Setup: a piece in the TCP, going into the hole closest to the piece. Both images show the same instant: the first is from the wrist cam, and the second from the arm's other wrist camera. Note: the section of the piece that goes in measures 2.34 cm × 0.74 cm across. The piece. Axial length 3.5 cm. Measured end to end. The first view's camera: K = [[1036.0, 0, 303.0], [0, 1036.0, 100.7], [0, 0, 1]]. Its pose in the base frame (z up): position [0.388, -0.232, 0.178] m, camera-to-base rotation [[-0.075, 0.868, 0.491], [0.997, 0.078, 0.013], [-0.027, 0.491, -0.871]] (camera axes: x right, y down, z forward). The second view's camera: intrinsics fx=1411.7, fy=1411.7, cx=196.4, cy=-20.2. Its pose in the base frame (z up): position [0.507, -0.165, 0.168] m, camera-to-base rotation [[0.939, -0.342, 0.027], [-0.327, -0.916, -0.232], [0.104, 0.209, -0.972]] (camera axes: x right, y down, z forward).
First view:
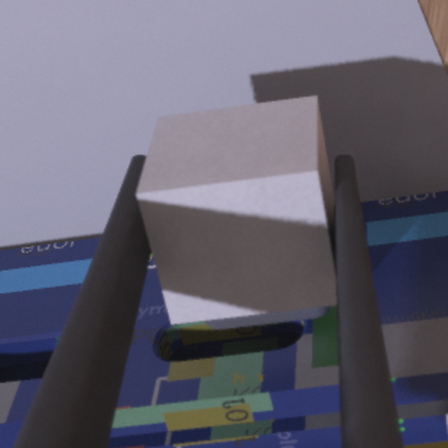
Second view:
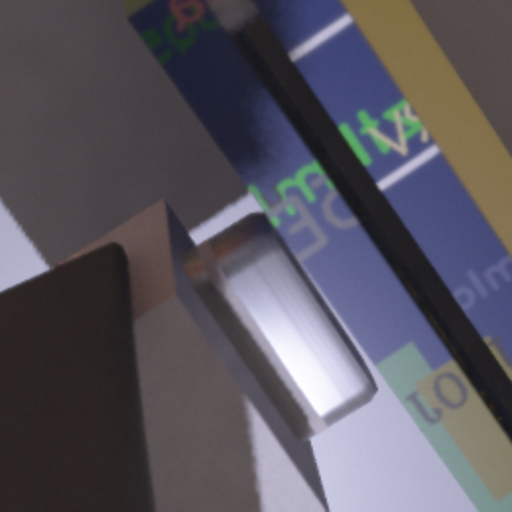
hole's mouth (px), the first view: [229, 332]
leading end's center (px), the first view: [268, 311]
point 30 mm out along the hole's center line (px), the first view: [190, 195]
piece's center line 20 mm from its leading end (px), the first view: [248, 218]
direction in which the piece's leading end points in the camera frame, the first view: [0.15, 0.88, 0.45]
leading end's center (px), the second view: [321, 301]
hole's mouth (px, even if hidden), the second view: [380, 350]
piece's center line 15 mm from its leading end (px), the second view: [197, 377]
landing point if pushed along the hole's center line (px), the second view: [339, 289]
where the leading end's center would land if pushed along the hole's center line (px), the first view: [270, 320]
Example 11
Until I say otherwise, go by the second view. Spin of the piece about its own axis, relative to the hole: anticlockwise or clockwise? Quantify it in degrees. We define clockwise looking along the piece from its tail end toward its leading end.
anticlockwise, 1.3°
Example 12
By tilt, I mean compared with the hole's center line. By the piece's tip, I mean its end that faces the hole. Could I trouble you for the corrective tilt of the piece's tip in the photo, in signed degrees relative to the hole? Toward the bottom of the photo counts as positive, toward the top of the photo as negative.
-2.2°
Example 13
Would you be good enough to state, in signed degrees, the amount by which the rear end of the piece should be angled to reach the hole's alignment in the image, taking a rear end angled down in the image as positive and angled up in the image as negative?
+2.2°
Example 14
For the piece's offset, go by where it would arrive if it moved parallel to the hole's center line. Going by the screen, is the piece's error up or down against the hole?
The error is up on the screen.
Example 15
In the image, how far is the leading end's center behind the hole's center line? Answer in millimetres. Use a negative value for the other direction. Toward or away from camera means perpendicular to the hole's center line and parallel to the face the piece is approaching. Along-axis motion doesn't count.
-2
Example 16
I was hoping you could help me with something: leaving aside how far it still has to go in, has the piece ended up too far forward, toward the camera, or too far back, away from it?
forward
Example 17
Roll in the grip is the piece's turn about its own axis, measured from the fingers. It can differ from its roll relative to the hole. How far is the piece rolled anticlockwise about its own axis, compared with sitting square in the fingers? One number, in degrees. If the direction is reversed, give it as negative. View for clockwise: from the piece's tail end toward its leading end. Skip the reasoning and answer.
-0.1
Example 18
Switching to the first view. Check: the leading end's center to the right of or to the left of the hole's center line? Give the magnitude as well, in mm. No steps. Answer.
right, 8 mm
